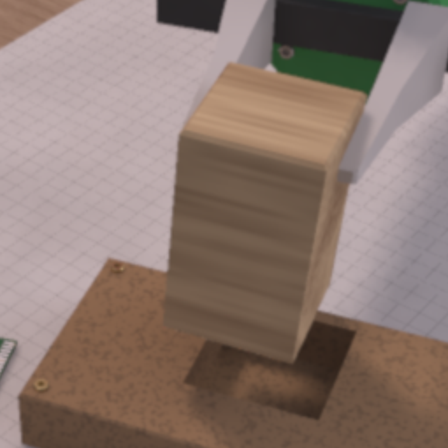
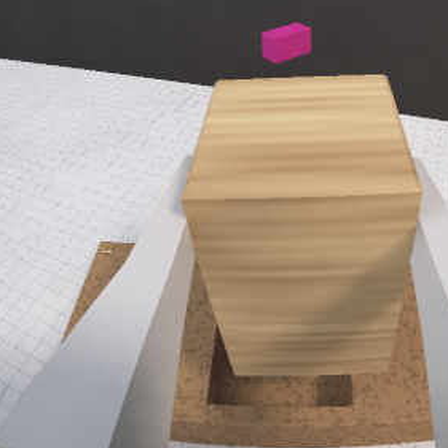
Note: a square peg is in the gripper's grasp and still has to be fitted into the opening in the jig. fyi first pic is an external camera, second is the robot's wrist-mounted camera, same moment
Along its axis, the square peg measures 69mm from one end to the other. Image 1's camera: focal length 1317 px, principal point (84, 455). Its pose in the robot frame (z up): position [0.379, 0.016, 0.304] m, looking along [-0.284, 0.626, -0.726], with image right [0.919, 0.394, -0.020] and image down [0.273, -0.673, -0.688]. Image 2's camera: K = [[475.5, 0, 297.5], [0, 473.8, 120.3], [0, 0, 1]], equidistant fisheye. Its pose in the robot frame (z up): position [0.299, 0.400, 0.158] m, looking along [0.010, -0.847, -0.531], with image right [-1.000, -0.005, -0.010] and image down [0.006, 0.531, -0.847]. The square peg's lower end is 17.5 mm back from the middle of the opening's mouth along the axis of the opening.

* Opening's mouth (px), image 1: (271, 356)
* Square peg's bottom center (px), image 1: (247, 307)
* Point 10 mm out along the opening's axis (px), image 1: (274, 332)
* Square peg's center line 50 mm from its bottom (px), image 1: (267, 169)
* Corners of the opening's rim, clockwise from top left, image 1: (228, 298), (357, 331), (318, 420), (182, 383)
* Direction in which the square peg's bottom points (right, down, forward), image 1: [-0.02, 0.69, 0.72]
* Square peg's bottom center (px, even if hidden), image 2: (310, 316)
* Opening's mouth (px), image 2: (281, 346)
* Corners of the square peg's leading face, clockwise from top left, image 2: (249, 268), (368, 264), (381, 370), (240, 373)
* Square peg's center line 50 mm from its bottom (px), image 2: (303, 192)
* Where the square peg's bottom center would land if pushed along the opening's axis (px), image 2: (309, 346)
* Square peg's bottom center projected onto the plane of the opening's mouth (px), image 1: (243, 350)

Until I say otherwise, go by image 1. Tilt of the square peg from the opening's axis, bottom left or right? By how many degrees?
Left, 2 degrees

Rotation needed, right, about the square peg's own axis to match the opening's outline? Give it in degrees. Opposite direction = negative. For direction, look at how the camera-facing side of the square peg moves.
0

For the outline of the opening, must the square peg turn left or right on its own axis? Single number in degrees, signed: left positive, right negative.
0

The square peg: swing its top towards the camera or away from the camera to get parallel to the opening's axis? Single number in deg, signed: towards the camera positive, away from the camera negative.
1

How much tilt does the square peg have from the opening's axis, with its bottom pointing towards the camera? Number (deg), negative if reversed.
1
